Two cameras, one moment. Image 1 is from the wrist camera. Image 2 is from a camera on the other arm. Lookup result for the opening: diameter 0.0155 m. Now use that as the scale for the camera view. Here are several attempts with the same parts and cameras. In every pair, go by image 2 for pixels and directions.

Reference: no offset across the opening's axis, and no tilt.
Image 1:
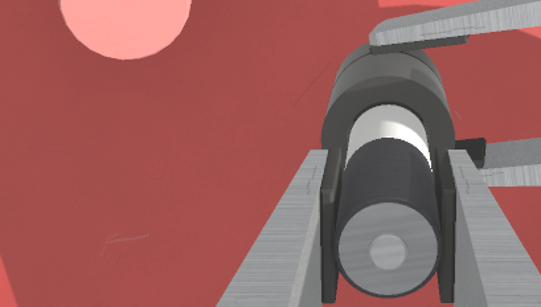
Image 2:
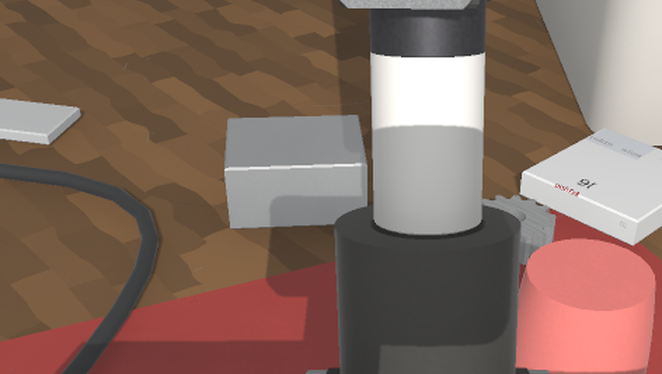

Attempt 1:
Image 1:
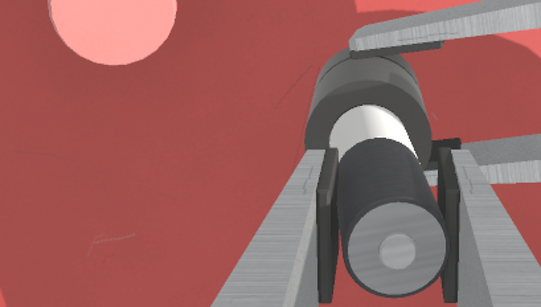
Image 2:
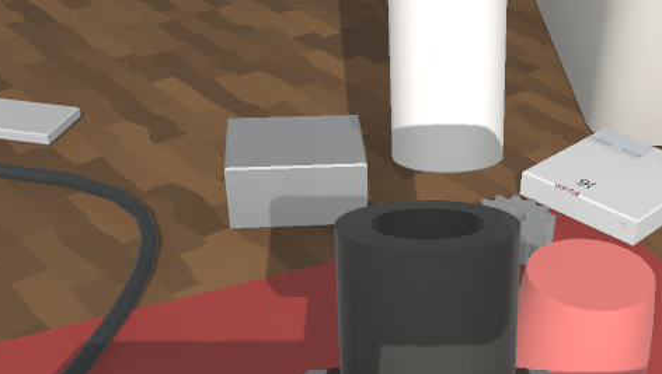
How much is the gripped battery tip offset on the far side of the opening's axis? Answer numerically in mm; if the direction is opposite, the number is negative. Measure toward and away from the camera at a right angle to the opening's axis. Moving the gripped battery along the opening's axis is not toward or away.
0
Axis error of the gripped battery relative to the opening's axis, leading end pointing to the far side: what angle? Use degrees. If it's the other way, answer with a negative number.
4
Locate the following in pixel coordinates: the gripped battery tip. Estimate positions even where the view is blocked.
[447, 158]
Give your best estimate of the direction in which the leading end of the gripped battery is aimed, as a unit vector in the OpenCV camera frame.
[0.01, 0.90, 0.44]

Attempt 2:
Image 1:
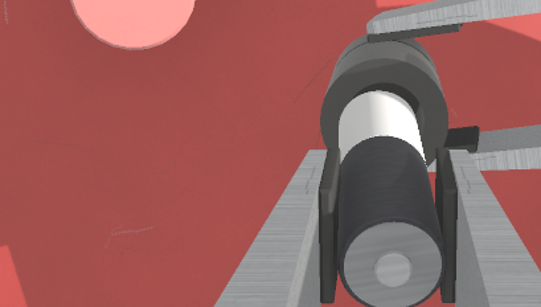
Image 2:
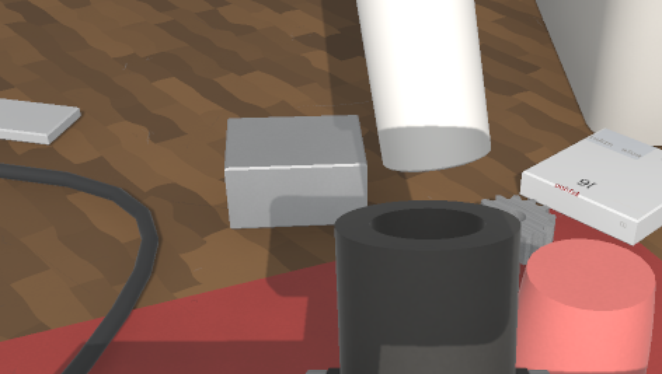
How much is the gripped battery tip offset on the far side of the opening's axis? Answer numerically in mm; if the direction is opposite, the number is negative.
1
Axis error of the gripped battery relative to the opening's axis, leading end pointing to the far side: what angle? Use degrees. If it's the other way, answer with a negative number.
2
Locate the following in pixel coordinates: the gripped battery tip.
[437, 158]
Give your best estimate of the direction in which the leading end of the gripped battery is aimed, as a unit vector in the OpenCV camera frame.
[0.14, 0.90, 0.40]

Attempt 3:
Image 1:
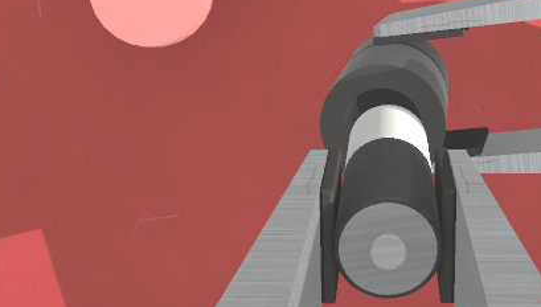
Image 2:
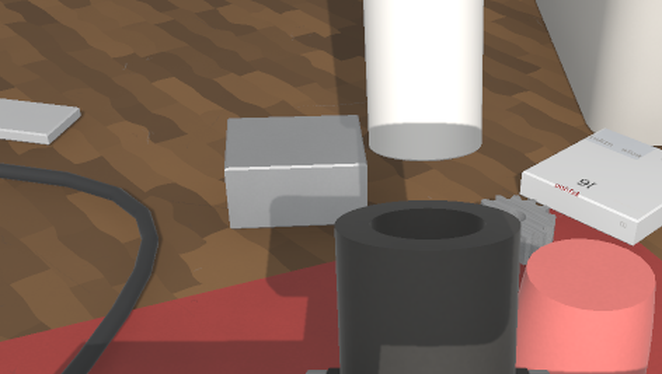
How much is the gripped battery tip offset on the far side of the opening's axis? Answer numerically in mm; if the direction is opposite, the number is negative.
-2
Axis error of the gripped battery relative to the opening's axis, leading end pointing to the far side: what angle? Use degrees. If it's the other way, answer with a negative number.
4
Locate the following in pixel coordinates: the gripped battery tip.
[425, 146]
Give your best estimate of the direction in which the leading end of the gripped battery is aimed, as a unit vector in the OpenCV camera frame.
[0.01, 0.89, 0.45]

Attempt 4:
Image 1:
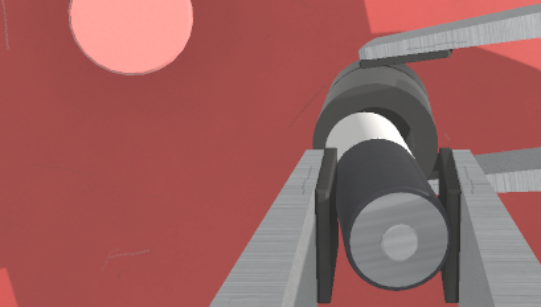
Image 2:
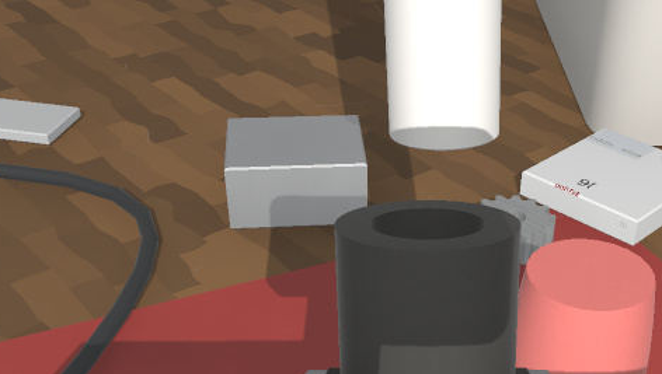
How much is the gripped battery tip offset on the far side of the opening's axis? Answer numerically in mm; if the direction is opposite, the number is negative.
2
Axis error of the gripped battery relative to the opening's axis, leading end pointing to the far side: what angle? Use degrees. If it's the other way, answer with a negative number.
7
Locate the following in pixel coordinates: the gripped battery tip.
[444, 135]
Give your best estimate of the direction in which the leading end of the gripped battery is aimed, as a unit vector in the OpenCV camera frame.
[0.02, 0.87, 0.49]

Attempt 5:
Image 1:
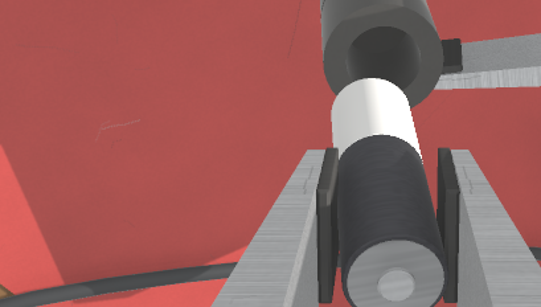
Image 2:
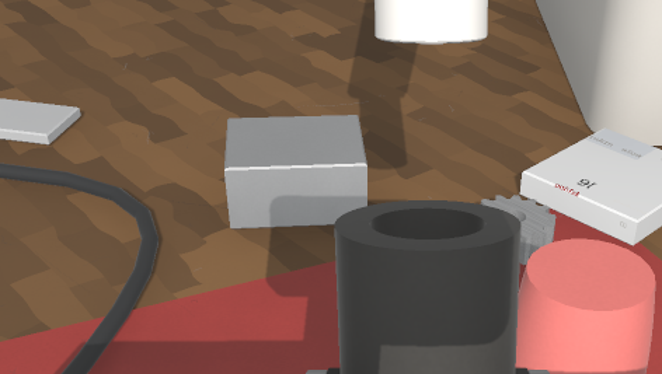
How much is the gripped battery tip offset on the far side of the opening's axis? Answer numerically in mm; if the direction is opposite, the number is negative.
4
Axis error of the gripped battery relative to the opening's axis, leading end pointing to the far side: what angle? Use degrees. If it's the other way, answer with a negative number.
0
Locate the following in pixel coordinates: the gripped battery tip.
[431, 39]
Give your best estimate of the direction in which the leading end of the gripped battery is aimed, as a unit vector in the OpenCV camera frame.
[0.00, 0.92, 0.38]
